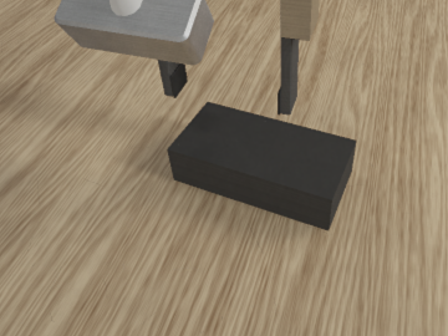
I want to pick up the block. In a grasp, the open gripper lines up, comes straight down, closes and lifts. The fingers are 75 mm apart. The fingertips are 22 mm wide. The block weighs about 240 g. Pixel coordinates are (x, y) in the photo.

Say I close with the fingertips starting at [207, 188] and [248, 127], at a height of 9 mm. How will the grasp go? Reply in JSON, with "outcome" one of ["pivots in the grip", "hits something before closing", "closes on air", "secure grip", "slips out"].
{"outcome": "secure grip"}
